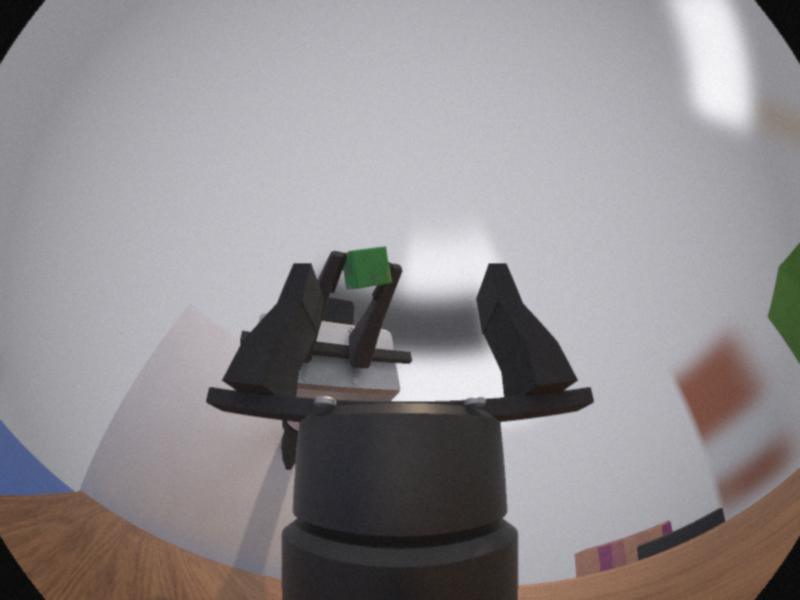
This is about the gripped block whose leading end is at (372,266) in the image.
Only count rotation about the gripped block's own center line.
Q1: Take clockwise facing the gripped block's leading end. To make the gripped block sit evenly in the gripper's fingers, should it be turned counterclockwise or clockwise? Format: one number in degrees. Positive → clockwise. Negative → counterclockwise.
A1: +20
